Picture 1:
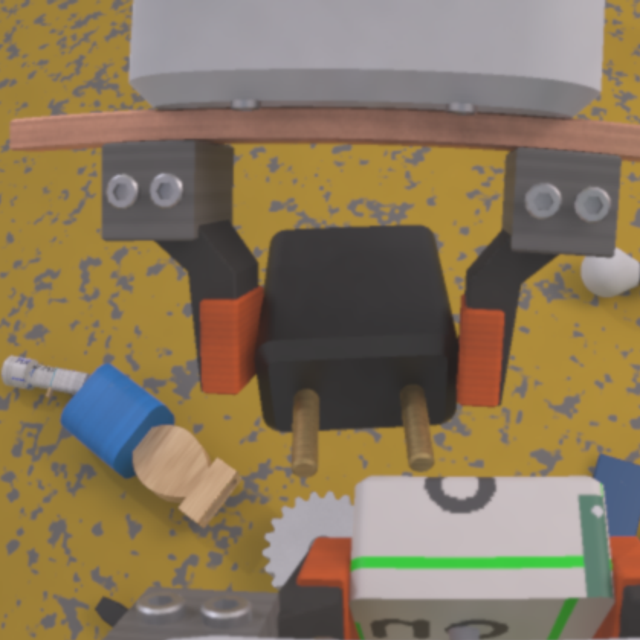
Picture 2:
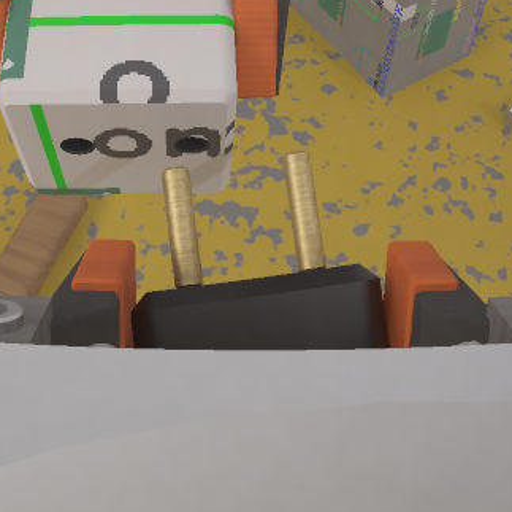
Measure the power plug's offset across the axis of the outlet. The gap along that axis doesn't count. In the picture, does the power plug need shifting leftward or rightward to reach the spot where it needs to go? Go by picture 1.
It needs shifting rightward.
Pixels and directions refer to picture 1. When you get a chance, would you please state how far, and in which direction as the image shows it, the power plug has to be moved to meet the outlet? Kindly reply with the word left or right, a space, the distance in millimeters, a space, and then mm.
right 16.3 mm
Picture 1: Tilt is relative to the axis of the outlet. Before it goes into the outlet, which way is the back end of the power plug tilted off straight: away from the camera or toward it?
The back end is tilted 16.3° away from the camera.
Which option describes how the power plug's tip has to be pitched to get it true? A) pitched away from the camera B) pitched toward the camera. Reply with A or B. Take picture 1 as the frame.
A
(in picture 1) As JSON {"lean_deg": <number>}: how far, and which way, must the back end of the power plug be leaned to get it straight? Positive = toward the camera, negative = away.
{"lean_deg": 16.3}
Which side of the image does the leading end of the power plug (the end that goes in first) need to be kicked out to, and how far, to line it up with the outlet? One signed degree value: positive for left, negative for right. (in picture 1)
5.9°
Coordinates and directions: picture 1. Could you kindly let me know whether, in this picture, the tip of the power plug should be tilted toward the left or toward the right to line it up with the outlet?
The tip should be tilted toward the left.
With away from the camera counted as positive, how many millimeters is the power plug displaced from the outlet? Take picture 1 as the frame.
-5.2 mm
